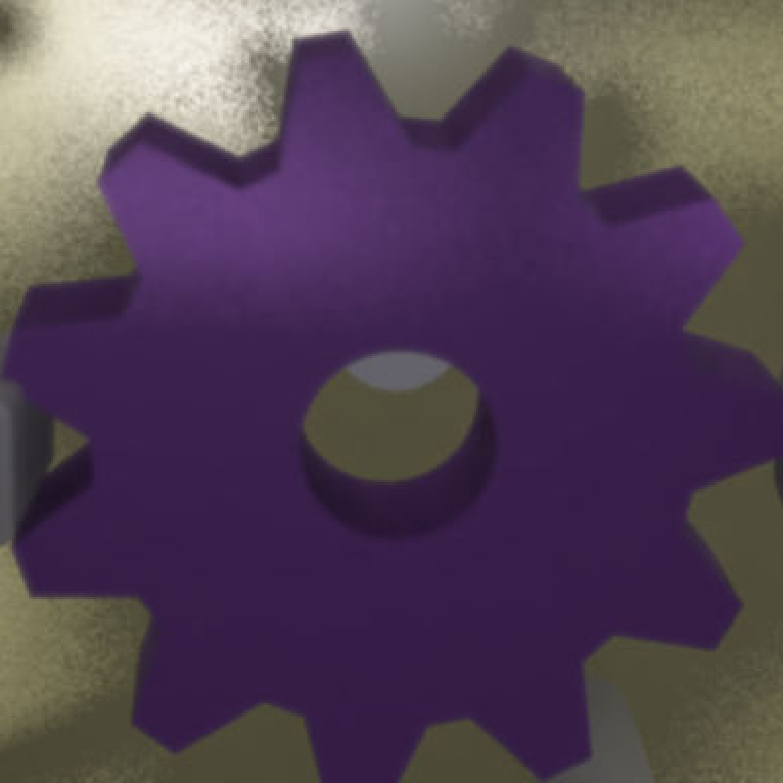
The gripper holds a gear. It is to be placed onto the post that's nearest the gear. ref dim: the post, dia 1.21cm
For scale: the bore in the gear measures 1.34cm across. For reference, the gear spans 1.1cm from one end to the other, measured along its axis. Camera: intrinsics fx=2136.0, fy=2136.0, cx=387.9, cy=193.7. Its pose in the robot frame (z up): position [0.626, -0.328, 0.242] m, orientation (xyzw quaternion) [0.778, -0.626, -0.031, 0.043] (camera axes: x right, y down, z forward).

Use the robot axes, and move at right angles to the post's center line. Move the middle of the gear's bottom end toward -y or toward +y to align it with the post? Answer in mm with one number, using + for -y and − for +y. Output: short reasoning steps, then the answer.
Move to the right ≈ 1.0 mm, along [0.21, -0.98, 0.00]
Move toward the bottom of the picture ≈ -0.1 mm, along [-0.98, -0.21, 0.00]
y: 1.0 × -0.98 + -0.1 × -0.21 = -1.0 mm
=> +1.0

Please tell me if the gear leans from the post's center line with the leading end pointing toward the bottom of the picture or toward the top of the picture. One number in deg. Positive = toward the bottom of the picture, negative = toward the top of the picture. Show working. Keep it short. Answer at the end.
Leading end at (387, 395)
10 mm back along its center line: (396, 439)
If it were straight, that would be at (388, 424)
The difference has a component of 15.1 px toward the bottom of the picture
At about 14.4 px/mm, that's 15.1 / 14.4 = 1.0 mm
Its back end leans asin(1.0 / 10) = 6° that way, so its leading end points toward the top of the picture
=> -6

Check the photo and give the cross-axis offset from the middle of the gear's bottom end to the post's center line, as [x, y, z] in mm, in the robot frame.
[0.4, -0.9, 0.0]

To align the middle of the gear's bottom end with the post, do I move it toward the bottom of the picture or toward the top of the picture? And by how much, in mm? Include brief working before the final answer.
Leading end at (387, 395), post at (396, 323)
Gap along the axis ≈ 30.7 mm
Pushed straight on, it lands at (385, 324)
Its miss has a component of 1.6 px toward the bottom of the picture
Scale that way ≈ 11.34 px/mm
Offset = 1.6 / 11.34 = 0.1 mm
=> Up, 0.1 mm

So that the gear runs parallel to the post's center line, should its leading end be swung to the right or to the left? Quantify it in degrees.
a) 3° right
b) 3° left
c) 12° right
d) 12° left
a

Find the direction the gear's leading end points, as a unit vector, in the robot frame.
[0.09, 0.08, -0.99]

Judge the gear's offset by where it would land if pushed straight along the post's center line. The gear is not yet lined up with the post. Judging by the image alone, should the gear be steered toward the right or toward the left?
Toward the right

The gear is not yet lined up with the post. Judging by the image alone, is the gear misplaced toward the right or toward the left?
Toward the left
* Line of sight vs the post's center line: 10°
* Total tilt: 7°
